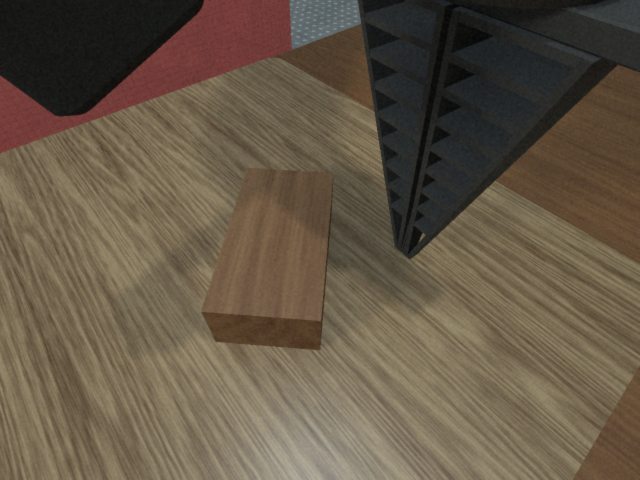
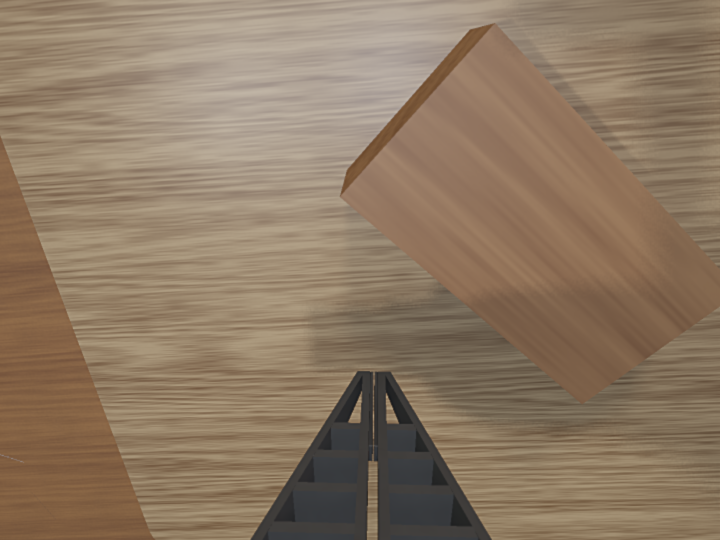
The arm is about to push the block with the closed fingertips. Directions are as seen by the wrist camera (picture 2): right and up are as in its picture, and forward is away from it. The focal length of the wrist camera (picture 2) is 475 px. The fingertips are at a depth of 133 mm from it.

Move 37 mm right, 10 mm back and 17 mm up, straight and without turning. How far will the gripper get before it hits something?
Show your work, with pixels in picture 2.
Path of the gripper's tip: (373, 378) to (518, 320)
Height above the table: 19 mm to 19 mm
After 30 mm, a finger hits the block at (510, 342).
Answer: About 30 mm

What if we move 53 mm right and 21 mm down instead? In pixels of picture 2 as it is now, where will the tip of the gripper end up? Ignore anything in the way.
(562, 455)

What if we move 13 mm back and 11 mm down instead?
(375, 433)
